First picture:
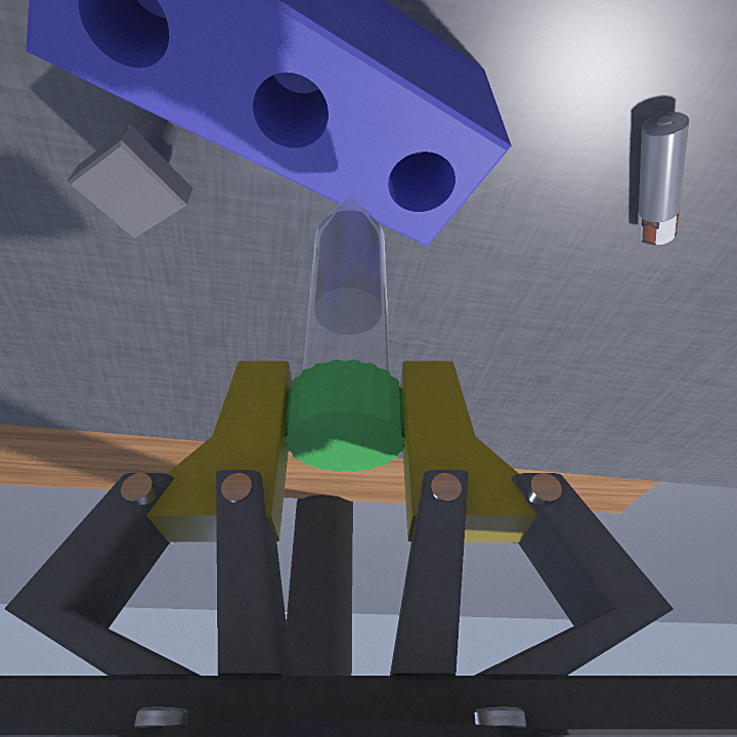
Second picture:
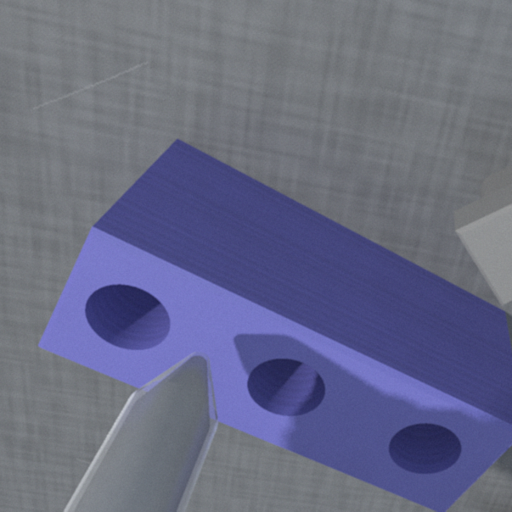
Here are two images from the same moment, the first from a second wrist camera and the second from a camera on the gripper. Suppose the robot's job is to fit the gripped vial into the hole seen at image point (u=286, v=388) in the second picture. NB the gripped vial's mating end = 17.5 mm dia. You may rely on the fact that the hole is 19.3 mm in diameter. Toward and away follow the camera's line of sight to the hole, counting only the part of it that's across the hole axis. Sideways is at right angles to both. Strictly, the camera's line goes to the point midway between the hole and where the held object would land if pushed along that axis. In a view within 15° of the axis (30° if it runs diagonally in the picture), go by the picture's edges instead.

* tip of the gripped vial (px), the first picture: x=350, y=203
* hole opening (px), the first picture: x=290, y=112
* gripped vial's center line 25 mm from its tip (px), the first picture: x=349, y=264
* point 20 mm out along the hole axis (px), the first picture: x=283, y=153
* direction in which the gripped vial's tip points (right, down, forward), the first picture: [0.00, -0.78, 0.63]
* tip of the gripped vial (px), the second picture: x=199, y=359
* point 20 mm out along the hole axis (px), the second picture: x=267, y=456
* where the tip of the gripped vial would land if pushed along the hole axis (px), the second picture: x=216, y=324
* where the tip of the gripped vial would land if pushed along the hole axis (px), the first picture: x=351, y=180

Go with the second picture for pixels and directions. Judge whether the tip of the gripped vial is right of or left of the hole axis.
left

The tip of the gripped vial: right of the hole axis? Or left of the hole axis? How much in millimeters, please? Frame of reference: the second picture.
21 mm left

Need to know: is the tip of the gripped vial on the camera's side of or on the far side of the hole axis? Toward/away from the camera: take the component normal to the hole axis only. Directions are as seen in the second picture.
camera's side

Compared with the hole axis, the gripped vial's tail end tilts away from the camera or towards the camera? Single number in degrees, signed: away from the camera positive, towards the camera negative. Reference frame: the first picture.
0.0

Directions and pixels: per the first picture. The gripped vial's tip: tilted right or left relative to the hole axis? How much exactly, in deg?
0.0°
